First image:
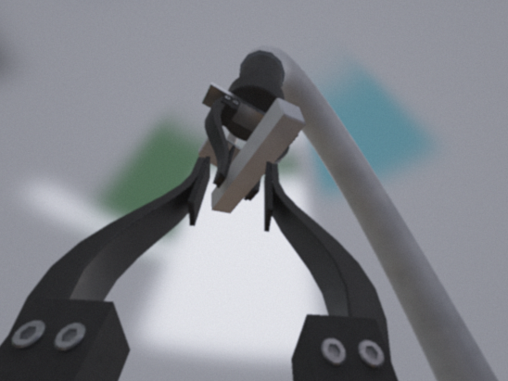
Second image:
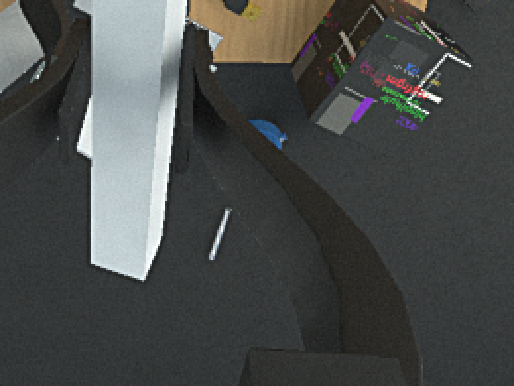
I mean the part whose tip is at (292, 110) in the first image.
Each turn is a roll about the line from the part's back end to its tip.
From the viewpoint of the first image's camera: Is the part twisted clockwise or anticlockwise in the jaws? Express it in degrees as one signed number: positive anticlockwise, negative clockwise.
16
